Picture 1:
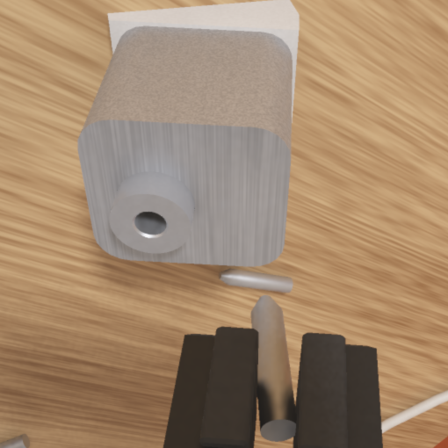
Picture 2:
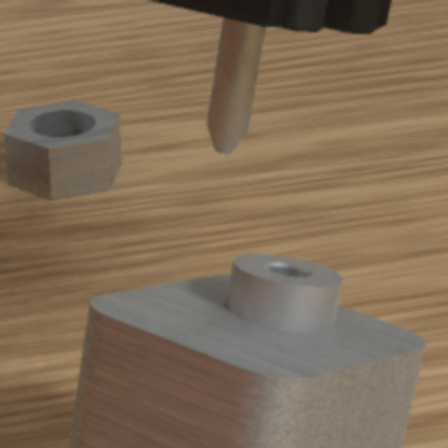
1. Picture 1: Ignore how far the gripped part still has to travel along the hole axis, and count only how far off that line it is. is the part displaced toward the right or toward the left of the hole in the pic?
toward the right

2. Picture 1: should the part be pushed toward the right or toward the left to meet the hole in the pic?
toward the left

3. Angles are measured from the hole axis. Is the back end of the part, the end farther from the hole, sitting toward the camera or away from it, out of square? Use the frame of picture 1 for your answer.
Toward the camera

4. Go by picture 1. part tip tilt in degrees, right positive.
-6

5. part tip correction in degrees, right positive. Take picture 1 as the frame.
6

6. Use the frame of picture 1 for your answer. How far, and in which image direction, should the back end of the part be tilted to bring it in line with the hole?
6° to the left

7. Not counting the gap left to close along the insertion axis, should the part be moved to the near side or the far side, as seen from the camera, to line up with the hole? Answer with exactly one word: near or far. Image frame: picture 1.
far
